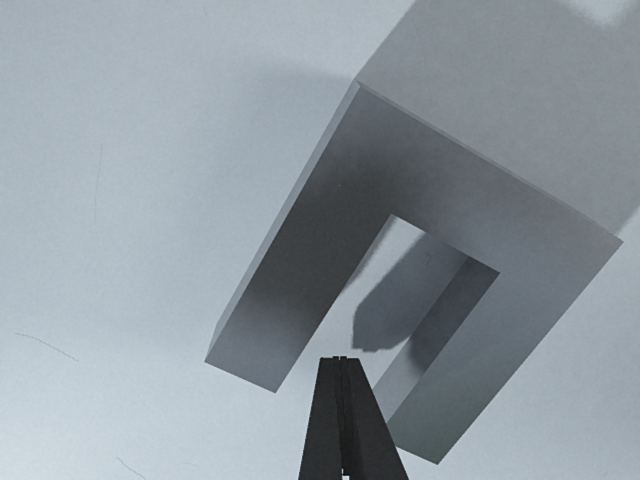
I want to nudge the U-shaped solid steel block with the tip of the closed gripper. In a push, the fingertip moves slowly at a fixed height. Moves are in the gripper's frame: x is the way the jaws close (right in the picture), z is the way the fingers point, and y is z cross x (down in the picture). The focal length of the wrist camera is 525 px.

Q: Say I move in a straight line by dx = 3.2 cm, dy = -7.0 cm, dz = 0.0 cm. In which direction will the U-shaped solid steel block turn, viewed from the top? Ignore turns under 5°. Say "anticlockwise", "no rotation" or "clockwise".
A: no rotation
